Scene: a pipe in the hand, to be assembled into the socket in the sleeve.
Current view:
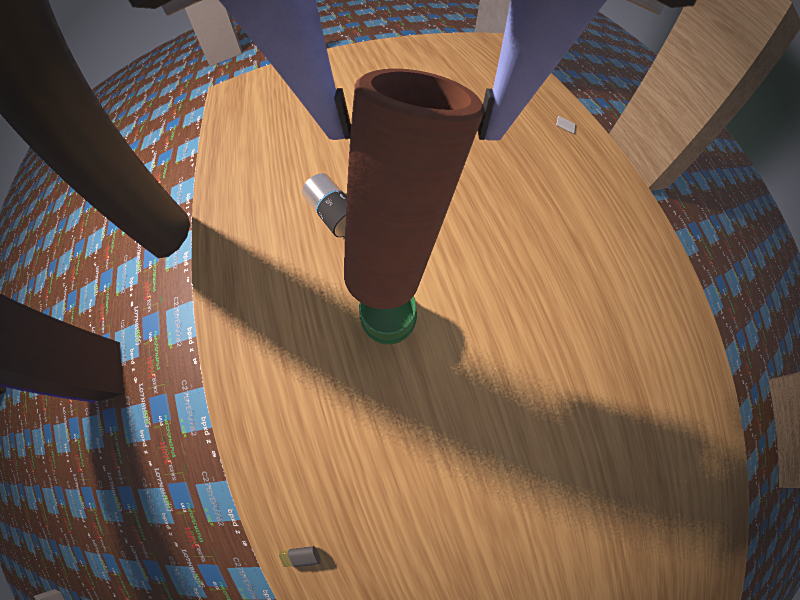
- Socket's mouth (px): (387, 306)
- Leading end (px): (381, 275)
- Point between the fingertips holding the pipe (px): (414, 132)
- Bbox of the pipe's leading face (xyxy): [344, 246, 419, 309]
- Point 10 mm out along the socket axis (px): (387, 302)
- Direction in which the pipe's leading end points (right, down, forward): [-0.16, 0.50, 0.85]
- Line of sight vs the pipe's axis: 35 deg
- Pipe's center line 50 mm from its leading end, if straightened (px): (375, 223)
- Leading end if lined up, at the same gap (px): (383, 260)

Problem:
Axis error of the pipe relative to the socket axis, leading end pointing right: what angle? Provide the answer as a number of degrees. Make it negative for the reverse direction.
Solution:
-10

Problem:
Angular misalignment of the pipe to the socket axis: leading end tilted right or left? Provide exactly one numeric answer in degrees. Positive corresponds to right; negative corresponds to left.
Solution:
-10

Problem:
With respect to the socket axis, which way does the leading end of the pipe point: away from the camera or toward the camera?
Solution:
Toward

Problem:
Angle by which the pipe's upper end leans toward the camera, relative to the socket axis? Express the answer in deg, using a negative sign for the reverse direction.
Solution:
-11

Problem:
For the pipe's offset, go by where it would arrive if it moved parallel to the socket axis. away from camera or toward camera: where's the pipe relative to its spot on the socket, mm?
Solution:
toward camera, 8.8 mm

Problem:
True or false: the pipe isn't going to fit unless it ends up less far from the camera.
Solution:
False
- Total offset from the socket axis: 9.0 mm
